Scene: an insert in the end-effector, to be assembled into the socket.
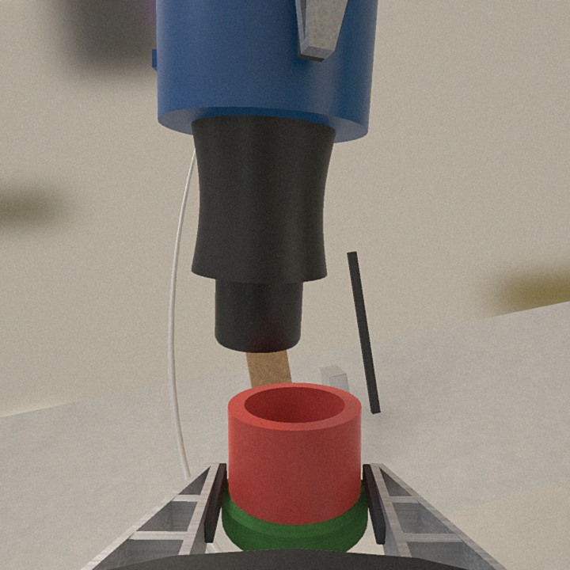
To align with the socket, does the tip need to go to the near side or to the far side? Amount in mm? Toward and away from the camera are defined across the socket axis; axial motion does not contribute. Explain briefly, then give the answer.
Tip at (257, 338), socket at (294, 402)
Gap along the axis ≈ 10.7 mm
Pushed straight in, it lands at (258, 385)
Its miss has a component of 18.1 px to the far side
Scale that way ≈ 1.55 px/mm
Offset = 18.1 / 1.55 = 11.7 mm
Answer: near side, 11.7 mm
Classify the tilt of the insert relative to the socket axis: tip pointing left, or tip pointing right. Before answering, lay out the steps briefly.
Tip at (257, 338)
50 mm back along its center line: (265, 104)
If it were straight, that would be at (256, 112)
The difference has a component of 9.9 px right
At about 4.75 px/mm, that's 9.9 / 4.75 = 2.1 mm
Its rear end leans asin(2.1 / 50) = 2° that way, so its tip points left
Answer: left
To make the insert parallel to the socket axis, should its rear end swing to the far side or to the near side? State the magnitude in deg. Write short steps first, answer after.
Tip at (257, 338)
50 mm back along its center line: (265, 104)
If it were straight, that would be at (256, 112)
The difference has a component of 9.9 px to the near side
At about 1.65 px/mm, that's 9.9 / 1.65 = 6.0 mm
Its rear end leans asin(6.0 / 50) = 7° that way, so its tip points to the far side
Answer: far side, 7 deg
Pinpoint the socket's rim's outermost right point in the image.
(344, 402)
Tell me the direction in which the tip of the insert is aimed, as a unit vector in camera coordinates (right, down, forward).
[-0.04, 0.98, 0.19]
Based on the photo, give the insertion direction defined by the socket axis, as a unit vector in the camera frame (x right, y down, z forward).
[0.00, 1.00, 0.07]
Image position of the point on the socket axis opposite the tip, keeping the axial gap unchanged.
(294, 350)
